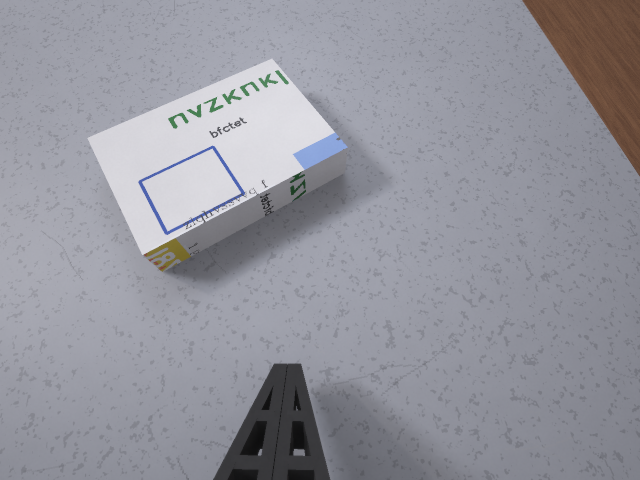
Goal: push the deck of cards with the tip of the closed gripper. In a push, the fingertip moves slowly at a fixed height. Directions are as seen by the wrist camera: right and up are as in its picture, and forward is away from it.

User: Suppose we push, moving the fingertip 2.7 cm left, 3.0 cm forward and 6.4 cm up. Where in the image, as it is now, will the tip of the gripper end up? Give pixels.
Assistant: [227, 179]

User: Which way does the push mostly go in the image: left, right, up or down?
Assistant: up

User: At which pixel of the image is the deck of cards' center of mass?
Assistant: [221, 156]

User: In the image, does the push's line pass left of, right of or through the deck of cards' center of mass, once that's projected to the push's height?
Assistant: Through it

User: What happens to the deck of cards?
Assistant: It slides along with almost no turn.
